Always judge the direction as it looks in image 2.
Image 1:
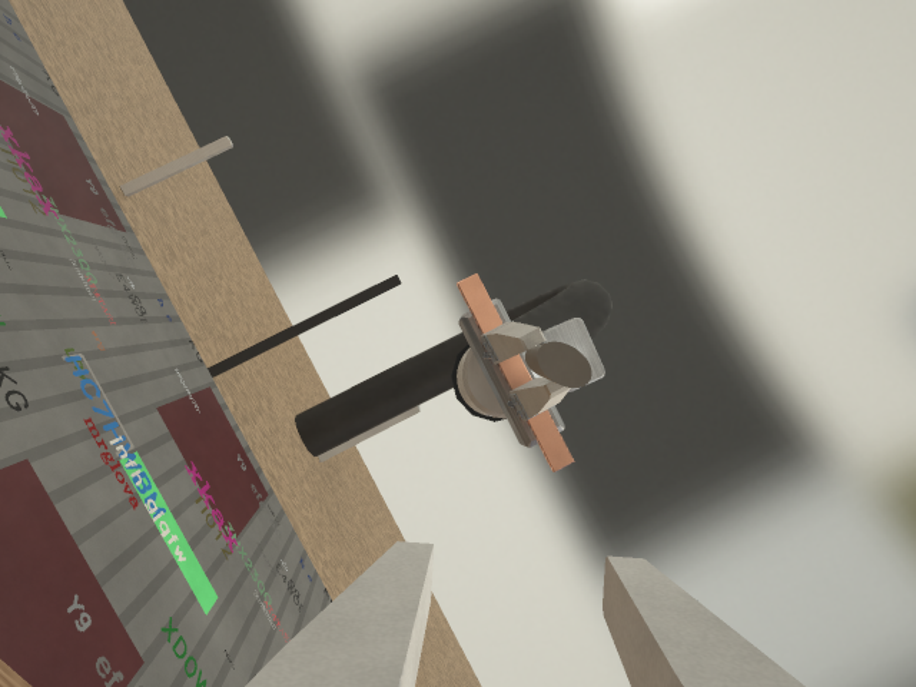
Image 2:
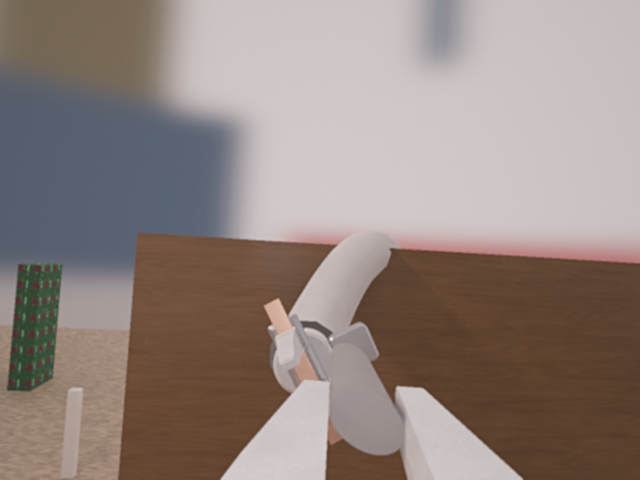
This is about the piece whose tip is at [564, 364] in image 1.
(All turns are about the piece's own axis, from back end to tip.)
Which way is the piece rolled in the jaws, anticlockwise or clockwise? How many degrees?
Clockwise, 29.6 degrees
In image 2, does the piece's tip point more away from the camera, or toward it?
Away
